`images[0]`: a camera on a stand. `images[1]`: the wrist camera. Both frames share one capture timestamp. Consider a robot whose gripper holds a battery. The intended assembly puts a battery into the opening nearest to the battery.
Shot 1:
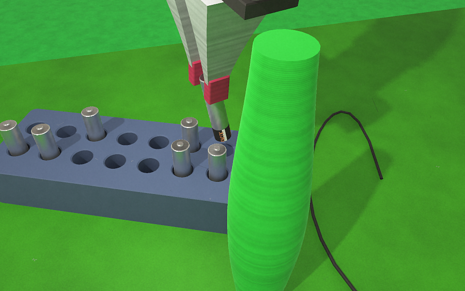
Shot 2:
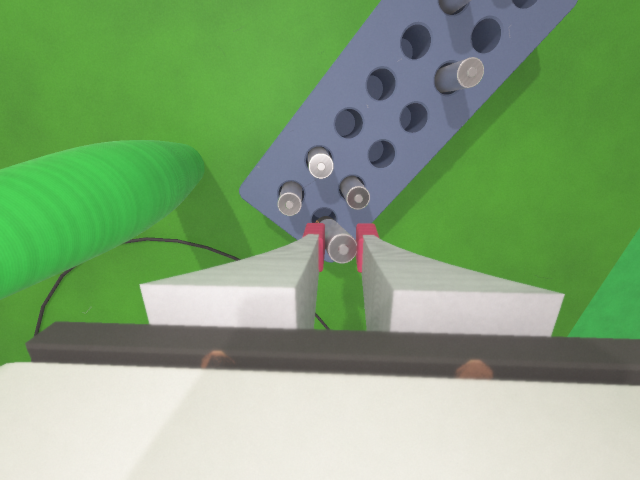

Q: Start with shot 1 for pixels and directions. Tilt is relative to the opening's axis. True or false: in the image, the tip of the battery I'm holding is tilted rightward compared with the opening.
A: True
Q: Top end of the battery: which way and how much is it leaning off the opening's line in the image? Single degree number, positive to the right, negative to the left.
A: -10°
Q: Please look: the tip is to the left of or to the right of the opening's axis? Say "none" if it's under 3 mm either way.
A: none
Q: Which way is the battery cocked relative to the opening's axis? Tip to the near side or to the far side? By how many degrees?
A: 1° to the far side
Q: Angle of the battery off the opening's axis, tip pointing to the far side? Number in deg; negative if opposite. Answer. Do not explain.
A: +1
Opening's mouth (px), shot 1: (223, 149)
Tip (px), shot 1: (223, 136)
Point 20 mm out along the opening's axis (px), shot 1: (223, 124)
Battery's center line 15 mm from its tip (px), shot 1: (218, 117)
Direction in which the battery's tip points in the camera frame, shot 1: [0.16, 0.72, 0.67]
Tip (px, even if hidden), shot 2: (325, 226)
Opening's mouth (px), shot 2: (324, 220)
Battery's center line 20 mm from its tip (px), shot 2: (331, 235)
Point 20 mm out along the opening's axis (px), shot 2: (326, 234)
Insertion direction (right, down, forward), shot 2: [-0.04, -0.37, 0.93]
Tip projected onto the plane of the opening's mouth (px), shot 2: (324, 219)
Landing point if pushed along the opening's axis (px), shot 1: (223, 149)
